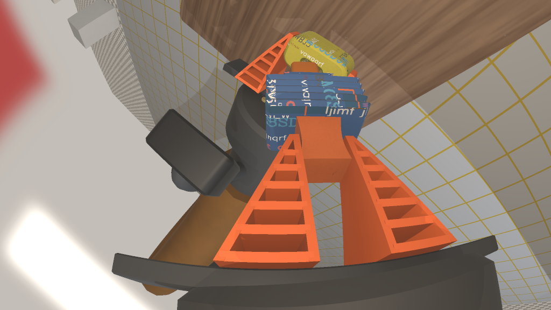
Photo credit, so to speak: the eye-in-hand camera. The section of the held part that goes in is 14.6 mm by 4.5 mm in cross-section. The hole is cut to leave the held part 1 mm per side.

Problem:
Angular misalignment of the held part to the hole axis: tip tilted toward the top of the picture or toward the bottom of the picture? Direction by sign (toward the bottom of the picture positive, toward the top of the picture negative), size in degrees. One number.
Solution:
-10.4

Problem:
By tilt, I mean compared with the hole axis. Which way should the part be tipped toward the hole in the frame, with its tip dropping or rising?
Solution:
dropping

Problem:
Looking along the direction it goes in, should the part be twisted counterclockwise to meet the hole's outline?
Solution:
No.

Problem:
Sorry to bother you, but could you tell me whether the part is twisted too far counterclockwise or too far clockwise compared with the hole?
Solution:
Counterclockwise

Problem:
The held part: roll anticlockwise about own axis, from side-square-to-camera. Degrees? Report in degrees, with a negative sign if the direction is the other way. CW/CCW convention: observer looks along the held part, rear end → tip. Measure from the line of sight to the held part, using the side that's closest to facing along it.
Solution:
-14.5

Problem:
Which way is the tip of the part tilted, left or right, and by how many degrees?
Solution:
Left, 30.6 degrees

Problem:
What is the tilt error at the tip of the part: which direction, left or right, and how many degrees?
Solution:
Left, 30.6°

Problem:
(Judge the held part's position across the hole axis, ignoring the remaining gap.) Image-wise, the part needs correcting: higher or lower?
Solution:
Lower

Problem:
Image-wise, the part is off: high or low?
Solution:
High

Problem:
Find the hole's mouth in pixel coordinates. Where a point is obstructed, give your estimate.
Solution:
(311, 67)

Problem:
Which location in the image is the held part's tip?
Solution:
(304, 65)

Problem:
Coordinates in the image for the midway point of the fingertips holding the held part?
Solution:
(319, 145)

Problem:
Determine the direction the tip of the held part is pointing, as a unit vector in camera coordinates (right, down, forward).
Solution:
[-0.01, -0.80, 0.59]

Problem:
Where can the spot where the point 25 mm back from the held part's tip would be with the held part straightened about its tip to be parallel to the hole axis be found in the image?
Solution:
(281, 81)

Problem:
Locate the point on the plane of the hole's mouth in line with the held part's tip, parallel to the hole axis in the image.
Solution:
(315, 57)
